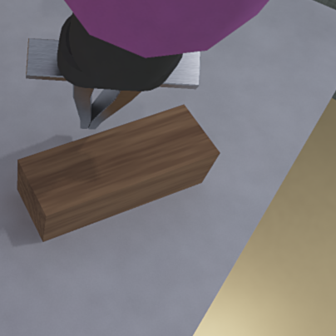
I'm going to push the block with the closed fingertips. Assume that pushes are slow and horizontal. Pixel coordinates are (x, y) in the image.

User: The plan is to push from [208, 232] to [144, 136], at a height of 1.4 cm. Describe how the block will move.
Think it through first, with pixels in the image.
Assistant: In the image, it goes mostly up.
The center of mass is at [114, 171]. Projected to the push's height, it's at [113, 175].
The push's line passes right of the center of mass.
Pushing up, right of the center of mass, turns it counterclockwise.
Answer: It slides, and turns counterclockwise by about 40° (seen from above).
